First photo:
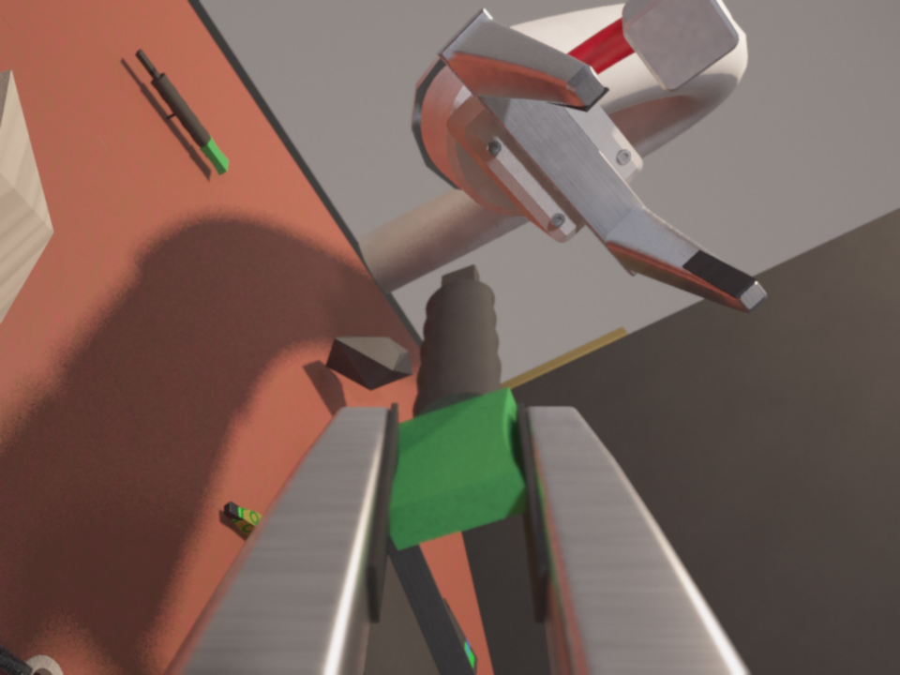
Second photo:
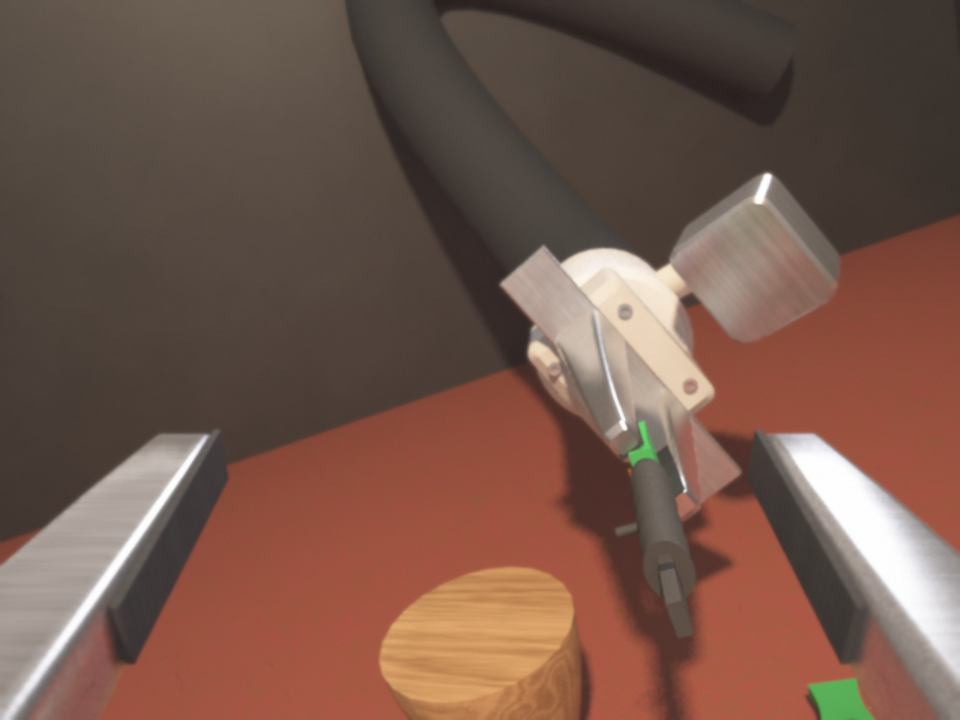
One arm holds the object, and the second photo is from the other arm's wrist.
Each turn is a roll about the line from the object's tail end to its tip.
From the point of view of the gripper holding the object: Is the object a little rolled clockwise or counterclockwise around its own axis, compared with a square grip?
counterclockwise
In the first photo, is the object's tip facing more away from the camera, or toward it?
away
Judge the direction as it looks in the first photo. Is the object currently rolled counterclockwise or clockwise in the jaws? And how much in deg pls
20.9° counterclockwise
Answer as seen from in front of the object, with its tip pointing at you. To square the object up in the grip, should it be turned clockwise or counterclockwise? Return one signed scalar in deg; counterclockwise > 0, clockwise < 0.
20.9
